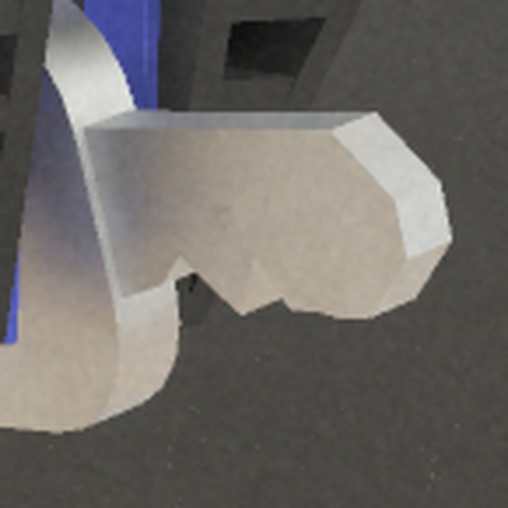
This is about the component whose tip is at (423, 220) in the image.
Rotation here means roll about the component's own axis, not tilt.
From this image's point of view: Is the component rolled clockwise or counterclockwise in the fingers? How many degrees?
Counterclockwise, 13 deg
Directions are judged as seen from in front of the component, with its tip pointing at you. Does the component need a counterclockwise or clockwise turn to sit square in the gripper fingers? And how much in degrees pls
Clockwise, 13 deg
